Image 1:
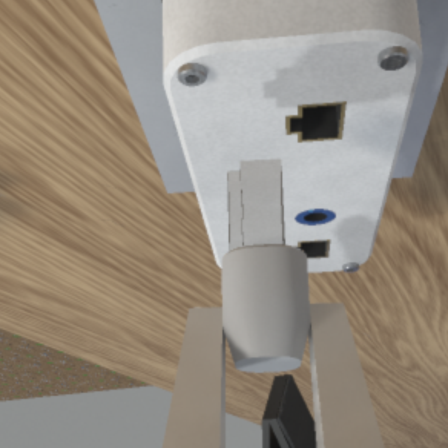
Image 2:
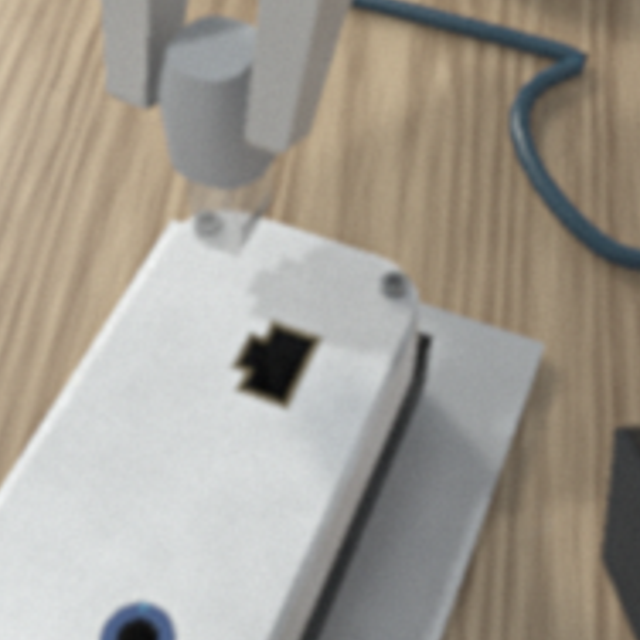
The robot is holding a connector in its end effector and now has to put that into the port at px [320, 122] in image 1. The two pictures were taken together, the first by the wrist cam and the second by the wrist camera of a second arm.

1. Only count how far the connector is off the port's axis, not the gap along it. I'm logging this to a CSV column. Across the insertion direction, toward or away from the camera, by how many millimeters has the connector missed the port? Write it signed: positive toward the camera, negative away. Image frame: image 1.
11.5
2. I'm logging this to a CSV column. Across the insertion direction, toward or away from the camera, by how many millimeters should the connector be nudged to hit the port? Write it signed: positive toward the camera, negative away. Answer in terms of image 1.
-11.5
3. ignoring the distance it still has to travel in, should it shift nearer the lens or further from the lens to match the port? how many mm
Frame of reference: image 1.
further from the lens, 11.5 mm
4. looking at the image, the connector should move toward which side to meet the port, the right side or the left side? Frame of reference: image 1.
the right side
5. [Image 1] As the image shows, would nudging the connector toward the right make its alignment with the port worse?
No
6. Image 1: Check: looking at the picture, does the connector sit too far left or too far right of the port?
Too far left
